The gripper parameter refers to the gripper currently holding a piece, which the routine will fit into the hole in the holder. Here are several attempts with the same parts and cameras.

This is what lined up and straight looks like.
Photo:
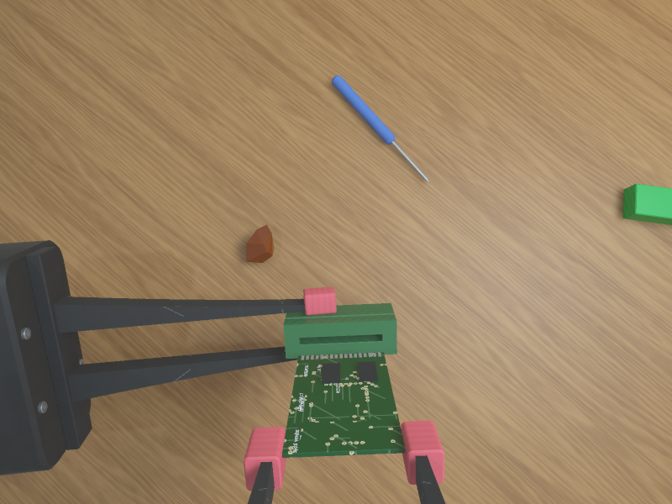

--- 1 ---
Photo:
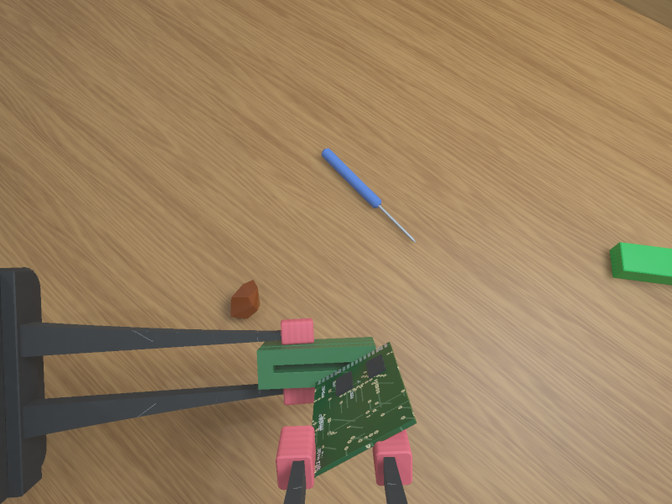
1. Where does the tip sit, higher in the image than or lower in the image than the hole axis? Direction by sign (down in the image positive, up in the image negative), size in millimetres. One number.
-2

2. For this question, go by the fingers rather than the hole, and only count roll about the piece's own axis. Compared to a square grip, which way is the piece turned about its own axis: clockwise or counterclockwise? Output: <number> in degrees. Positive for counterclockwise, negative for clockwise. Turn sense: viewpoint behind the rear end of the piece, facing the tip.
+28

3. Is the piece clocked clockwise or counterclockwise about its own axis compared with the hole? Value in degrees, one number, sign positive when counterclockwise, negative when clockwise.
+28

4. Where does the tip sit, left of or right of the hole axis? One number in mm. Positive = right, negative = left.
+15

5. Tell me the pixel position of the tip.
(353, 363)

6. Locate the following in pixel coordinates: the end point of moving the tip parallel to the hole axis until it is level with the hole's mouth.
(352, 362)
